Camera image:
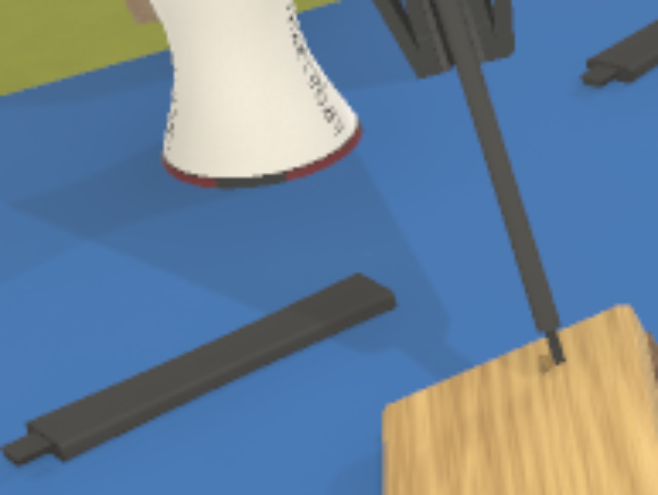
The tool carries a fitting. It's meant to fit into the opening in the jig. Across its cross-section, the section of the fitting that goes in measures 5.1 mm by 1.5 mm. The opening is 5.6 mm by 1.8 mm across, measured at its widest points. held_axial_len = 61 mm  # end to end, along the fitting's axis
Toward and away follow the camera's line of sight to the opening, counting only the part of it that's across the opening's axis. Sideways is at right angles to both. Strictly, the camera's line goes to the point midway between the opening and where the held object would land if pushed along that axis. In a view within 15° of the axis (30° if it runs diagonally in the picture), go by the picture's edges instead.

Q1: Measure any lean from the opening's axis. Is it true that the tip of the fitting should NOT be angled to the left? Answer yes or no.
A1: yes
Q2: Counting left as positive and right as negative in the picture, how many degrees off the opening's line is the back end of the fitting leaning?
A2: -12°
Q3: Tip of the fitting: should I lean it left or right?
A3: Right.
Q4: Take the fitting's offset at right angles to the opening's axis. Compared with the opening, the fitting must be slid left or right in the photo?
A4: Left
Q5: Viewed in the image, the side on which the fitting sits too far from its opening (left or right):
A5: Right
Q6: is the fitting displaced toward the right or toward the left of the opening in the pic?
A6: toward the right
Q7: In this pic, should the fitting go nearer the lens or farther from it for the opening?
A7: Farther
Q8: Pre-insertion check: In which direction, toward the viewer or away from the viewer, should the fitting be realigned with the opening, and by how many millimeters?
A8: Away from the viewer, 3.8 mm
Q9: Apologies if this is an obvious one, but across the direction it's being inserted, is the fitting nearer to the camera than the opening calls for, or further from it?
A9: nearer
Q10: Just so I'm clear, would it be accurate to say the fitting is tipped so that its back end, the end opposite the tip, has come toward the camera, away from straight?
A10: No
